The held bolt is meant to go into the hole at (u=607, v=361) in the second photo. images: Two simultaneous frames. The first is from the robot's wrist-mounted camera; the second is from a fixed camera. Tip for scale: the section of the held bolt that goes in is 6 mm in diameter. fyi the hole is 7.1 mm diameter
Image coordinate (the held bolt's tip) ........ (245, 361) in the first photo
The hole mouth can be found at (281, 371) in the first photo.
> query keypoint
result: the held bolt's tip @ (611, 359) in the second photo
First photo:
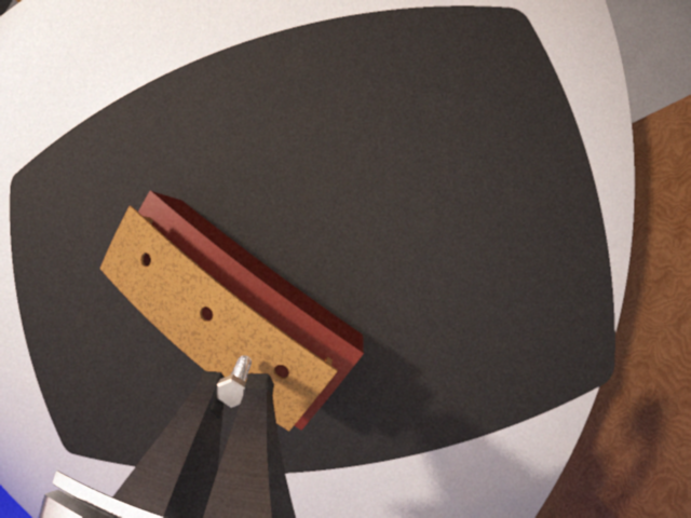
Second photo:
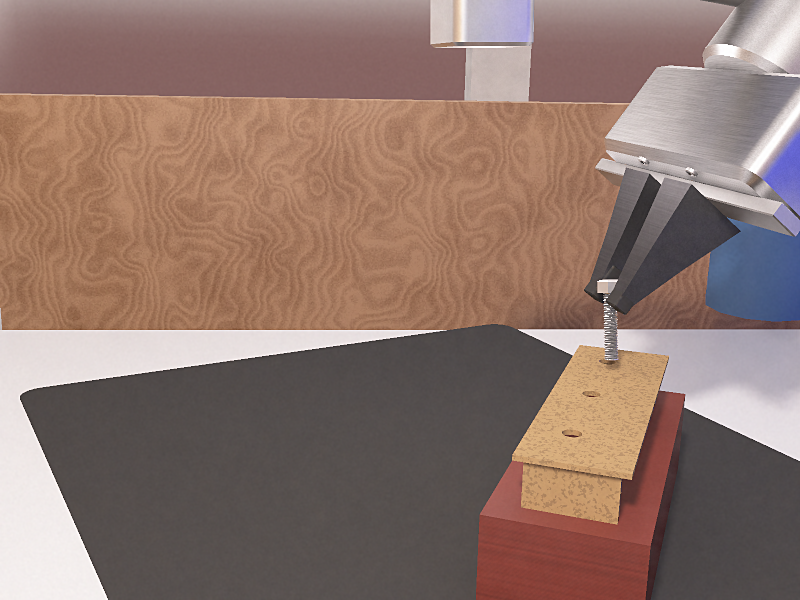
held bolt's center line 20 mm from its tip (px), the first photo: (237, 379)
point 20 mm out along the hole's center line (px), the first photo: (269, 390)
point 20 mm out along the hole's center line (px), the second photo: (610, 317)
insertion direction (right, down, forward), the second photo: [-0.02, 0.96, 0.26]
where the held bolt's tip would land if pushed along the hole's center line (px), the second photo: (610, 373)
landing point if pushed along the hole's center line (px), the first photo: (249, 357)

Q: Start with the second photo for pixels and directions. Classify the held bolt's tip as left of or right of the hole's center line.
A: right

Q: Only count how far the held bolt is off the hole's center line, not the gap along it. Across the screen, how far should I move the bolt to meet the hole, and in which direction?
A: 2 mm to the left

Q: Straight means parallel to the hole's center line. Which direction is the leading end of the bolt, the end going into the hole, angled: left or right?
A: right

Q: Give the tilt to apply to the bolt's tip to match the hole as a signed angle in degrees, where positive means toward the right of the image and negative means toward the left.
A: -5°

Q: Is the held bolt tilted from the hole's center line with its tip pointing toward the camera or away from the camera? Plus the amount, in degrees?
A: 10° toward

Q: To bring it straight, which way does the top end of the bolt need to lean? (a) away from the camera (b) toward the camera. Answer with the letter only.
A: b

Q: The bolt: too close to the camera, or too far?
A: Too close

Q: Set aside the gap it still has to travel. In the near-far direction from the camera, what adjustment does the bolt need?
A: Move it farther from the camera.

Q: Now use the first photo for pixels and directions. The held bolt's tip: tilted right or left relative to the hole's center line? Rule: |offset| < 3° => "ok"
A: left

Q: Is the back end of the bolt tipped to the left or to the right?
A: right
